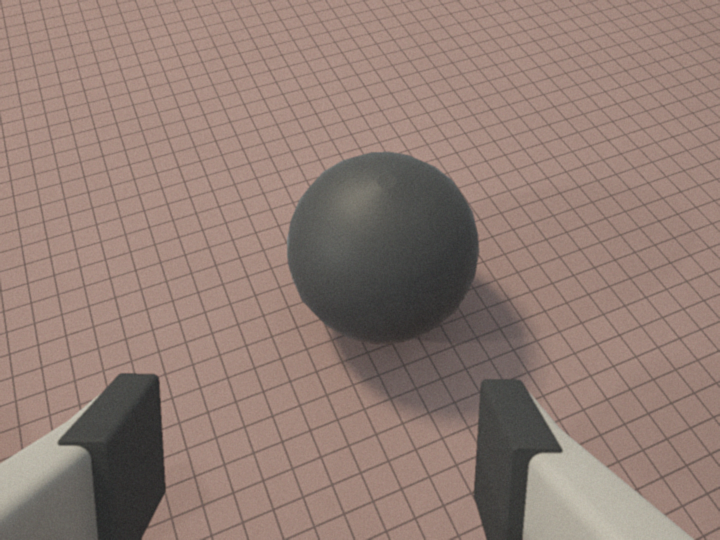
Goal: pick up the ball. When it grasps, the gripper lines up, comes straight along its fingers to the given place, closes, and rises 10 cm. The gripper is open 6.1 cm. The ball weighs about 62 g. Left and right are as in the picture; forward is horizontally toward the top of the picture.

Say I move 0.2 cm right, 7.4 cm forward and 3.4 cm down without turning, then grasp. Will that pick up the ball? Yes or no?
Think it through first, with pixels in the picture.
Open fingertips: (239, 246) and (441, 249)
Their height above the table: 3.2 cm
Way in: a finger hits the ball at (452, 254).
Answer: No
